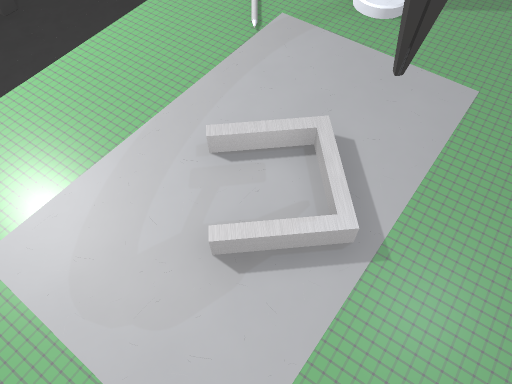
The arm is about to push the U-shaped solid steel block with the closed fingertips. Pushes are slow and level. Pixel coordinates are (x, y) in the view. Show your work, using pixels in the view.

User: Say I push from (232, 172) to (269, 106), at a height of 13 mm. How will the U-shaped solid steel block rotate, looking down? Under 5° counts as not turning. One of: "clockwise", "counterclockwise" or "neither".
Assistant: Center of mass: (291, 178)
Looking along the push, its line passes 65 mm left of the center of mass.
Pushing on the left turns it clockwise.
Answer: clockwise
